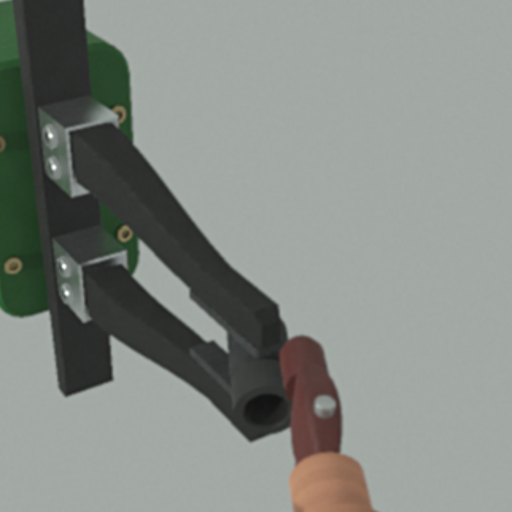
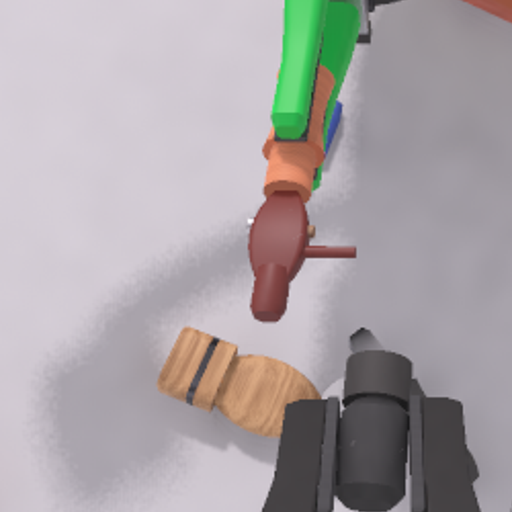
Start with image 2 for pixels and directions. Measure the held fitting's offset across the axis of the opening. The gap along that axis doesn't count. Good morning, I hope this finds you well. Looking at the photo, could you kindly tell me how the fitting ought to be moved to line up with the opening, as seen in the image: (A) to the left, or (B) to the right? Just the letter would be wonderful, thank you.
B
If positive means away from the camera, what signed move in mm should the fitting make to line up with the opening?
-6 mm
